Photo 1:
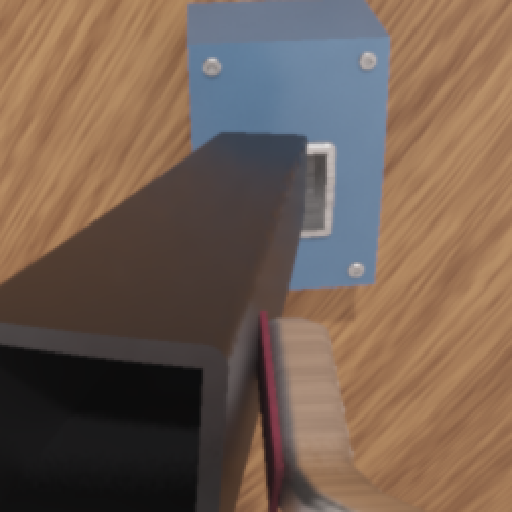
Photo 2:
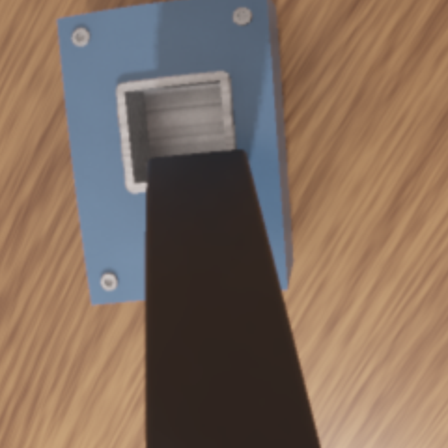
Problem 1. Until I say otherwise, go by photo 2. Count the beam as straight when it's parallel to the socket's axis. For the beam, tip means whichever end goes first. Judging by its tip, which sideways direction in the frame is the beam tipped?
Left

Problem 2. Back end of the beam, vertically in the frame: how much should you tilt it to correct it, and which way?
18.8°, up

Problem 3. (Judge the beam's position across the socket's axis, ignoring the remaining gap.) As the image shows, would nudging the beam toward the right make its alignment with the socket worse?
Yes

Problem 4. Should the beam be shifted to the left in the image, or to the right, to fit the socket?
It should be shifted to the left.

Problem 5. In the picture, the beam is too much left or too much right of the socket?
Too much right

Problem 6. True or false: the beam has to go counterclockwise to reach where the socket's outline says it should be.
True.

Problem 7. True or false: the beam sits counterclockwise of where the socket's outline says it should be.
False.

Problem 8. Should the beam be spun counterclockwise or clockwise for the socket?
Counterclockwise

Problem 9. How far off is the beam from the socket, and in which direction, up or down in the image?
13.1 mm down

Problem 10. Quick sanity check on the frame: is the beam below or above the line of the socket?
Below
